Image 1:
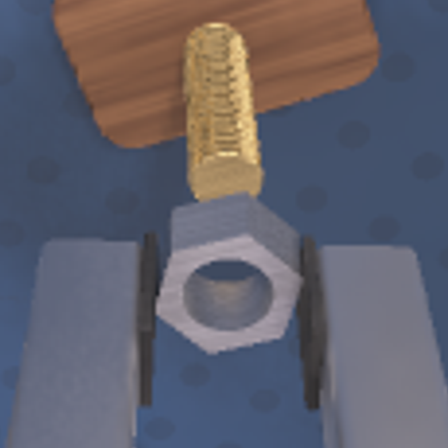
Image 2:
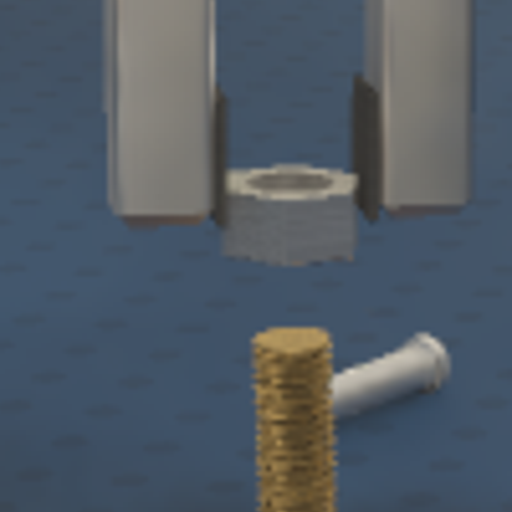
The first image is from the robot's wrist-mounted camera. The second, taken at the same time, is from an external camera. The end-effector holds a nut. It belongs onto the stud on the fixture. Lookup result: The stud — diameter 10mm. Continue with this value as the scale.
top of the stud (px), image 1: [226, 183]
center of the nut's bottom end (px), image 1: [227, 248]
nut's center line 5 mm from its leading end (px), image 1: [227, 275]
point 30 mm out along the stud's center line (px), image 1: [240, 347]
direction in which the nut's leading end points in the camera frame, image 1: [-0.01, -0.41, 0.91]
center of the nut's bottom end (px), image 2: [290, 248]
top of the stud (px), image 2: [292, 337]
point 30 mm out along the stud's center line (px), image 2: [284, 104]
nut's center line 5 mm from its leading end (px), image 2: [290, 209]
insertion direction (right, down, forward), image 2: [0.01, 0.97, 0.24]
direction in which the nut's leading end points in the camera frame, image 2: [-0.02, 0.97, 0.23]
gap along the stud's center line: 0.011 m
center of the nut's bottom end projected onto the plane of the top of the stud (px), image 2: [293, 333]
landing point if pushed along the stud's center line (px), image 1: [222, 193]
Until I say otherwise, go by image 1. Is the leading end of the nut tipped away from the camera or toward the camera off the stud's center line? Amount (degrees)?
0°
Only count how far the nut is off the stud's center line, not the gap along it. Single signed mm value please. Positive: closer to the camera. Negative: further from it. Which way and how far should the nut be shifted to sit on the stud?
2
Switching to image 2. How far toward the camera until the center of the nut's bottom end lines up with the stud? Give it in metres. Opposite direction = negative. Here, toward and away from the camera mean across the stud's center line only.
0.002
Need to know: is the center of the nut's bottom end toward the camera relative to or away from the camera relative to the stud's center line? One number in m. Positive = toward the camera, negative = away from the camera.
-0.002
